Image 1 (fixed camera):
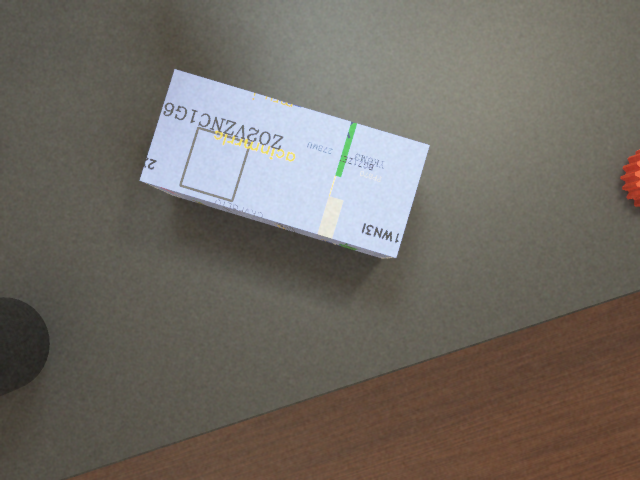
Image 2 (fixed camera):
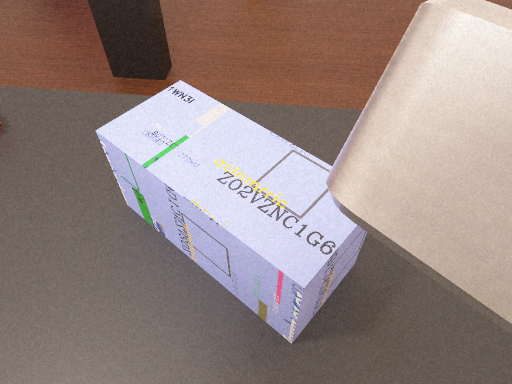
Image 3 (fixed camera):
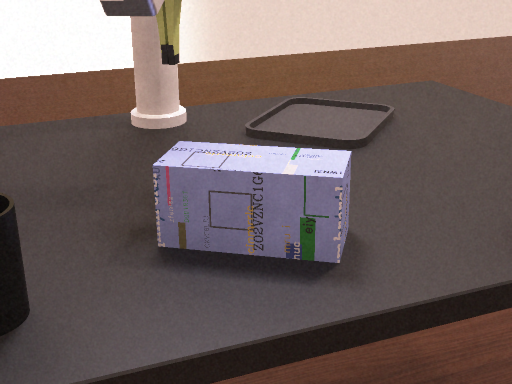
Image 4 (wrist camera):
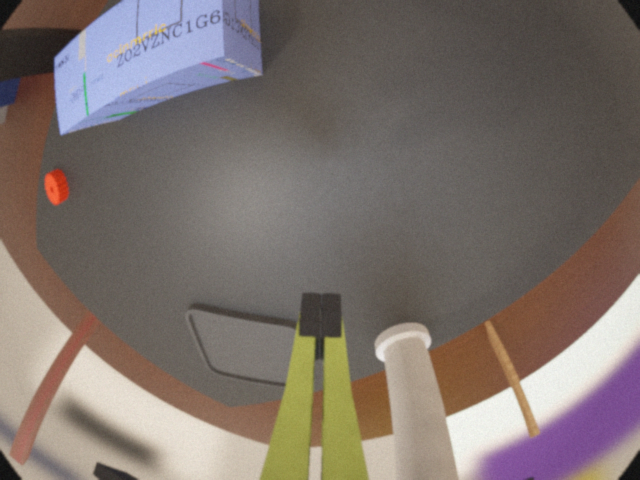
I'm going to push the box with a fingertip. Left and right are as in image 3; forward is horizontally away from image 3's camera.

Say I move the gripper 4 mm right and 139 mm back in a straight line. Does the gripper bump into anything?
No
